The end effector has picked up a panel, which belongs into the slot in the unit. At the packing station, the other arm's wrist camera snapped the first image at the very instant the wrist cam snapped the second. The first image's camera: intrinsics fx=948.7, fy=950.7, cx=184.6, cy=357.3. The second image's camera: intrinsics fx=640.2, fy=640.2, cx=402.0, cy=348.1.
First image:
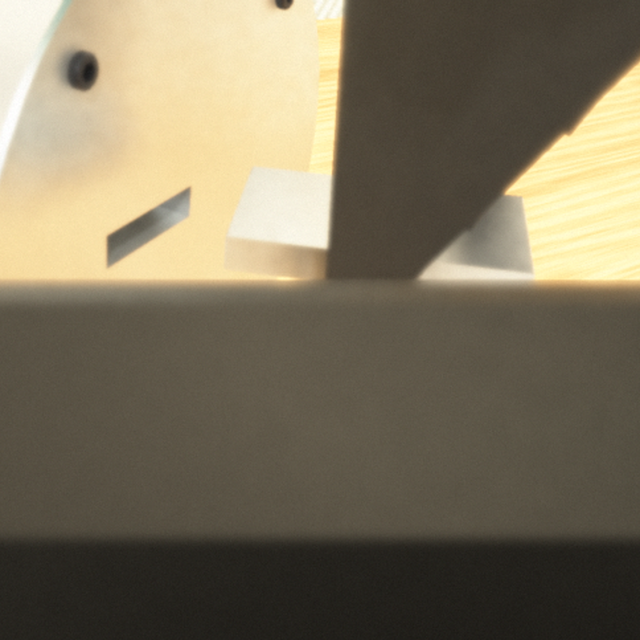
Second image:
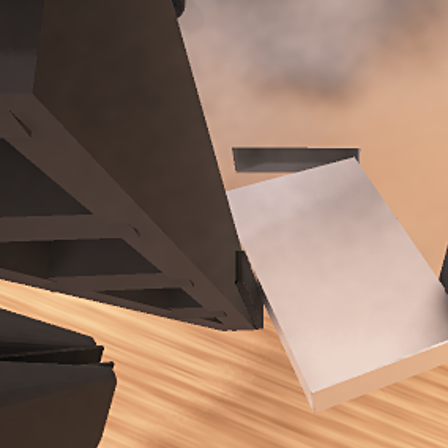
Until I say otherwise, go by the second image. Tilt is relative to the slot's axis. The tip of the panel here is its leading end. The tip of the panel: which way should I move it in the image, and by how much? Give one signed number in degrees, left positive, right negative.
-20.5°

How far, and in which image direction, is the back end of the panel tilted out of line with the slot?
20.5° to the right

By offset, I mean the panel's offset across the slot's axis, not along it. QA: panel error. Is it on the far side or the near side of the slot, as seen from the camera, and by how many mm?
Near side, 6.4 mm

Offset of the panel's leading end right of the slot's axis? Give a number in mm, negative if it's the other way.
-1.2

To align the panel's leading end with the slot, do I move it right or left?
Right

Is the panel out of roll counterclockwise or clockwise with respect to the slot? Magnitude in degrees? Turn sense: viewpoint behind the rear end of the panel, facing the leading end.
Counterclockwise, 2.4°

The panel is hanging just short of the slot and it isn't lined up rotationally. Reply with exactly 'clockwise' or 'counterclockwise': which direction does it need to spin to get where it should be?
clockwise
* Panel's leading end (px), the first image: x=238, y=215
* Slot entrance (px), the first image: x=150, y=225
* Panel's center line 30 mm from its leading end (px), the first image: x=460, y=241
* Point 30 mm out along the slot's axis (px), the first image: x=332, y=286
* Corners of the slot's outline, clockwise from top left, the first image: x=106, y=235, x=191, y=185, x=189, y=216, x=106, y=269
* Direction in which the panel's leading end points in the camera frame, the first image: [-0.98, -0.14, 0.16]
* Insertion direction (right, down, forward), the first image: [-0.84, -0.33, 0.43]
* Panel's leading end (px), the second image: x=289, y=186
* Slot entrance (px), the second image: x=297, y=160
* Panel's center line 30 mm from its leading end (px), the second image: x=368, y=324
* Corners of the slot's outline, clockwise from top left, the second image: x=231, y=147, x=360, y=148, x=359, y=173, x=235, y=172
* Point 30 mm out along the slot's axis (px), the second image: x=295, y=286
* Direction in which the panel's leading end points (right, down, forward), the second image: [-0.43, -0.73, 0.53]
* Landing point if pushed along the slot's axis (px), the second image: x=291, y=128
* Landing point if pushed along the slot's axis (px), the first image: x=149, y=186
